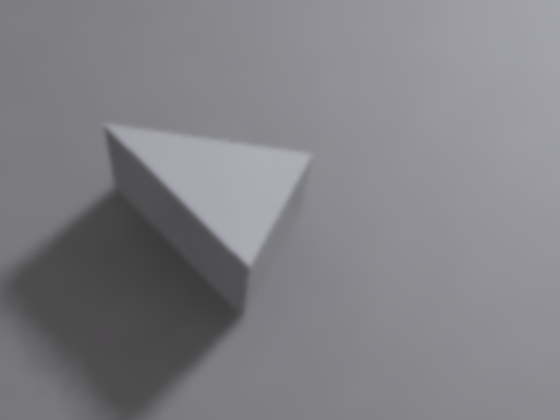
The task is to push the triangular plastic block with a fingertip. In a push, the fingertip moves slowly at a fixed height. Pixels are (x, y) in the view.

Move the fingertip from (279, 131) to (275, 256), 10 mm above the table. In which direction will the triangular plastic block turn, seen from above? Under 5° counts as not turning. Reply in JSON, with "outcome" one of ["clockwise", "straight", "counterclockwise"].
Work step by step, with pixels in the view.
In the view, it goes mostly down.
The center of mass is at (219, 210). Projected to the push's height, it's at (219, 224).
The push's line passes right of the center of mass.
Pushing down, right of the center of mass, turns it clockwise.
Answer: {"outcome": "clockwise"}
